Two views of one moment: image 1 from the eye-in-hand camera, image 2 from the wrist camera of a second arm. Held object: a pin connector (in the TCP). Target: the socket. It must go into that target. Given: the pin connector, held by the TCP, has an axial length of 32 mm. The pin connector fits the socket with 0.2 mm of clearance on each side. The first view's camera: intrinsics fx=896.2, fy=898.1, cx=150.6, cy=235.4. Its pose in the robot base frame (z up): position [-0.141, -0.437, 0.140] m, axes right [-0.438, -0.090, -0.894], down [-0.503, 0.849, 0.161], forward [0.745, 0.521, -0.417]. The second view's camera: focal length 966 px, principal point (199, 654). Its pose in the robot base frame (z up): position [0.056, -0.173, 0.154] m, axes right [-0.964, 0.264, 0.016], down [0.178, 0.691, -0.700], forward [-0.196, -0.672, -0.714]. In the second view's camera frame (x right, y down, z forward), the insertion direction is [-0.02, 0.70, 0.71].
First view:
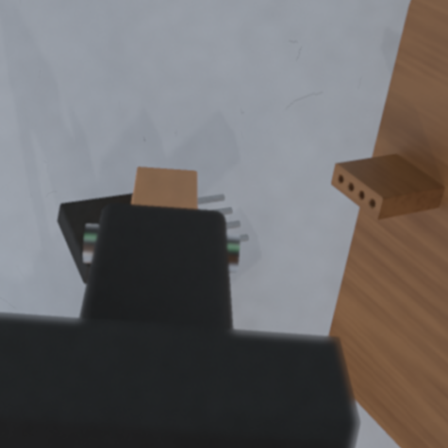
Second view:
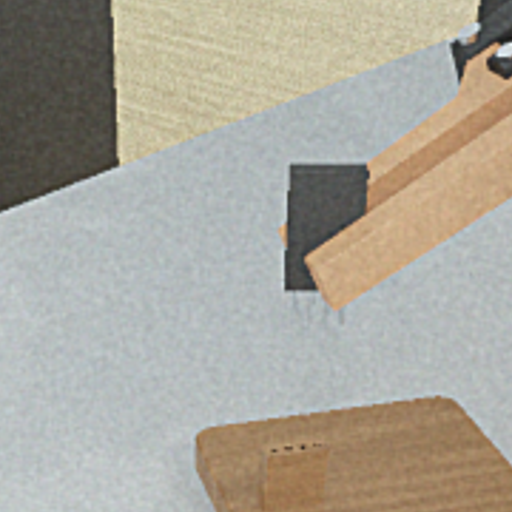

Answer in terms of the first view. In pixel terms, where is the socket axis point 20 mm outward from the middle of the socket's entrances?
(272, 205)

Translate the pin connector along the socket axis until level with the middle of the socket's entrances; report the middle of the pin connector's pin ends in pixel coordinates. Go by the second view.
(304, 444)

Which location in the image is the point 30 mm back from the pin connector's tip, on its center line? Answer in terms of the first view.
(83, 241)

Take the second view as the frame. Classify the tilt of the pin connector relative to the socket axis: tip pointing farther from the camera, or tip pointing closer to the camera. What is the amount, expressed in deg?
farther, 1°

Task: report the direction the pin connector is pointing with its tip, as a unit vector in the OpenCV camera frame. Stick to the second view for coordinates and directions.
[0.02, 0.69, 0.72]

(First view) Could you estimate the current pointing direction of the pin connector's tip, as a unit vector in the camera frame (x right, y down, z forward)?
[0.91, -0.15, 0.39]

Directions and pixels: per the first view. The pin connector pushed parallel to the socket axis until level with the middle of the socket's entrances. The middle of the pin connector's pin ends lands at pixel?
(363, 194)

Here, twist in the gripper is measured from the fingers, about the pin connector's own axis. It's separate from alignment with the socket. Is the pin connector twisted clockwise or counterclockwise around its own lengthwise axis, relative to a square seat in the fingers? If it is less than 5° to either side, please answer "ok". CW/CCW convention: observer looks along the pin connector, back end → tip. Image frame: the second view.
clockwise

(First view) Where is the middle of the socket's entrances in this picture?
(355, 190)

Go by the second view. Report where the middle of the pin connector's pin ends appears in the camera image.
(317, 324)

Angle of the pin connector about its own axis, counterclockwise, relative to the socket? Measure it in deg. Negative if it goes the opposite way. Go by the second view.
-16

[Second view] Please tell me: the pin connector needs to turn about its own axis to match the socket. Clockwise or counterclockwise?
counterclockwise

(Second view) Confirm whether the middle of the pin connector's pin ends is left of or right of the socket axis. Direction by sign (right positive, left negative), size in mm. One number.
2

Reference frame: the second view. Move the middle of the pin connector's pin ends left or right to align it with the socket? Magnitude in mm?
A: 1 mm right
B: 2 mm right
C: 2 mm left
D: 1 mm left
C

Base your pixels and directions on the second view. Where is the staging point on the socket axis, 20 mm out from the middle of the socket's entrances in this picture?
(303, 370)

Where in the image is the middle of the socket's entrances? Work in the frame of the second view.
(295, 447)

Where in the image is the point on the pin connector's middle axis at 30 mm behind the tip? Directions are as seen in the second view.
(328, 179)

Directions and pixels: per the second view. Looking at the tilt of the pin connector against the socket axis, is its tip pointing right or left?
right

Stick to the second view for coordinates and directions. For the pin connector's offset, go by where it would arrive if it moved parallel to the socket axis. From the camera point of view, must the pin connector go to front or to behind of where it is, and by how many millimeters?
To front, 2 mm

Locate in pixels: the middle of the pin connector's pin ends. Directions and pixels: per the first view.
(234, 217)
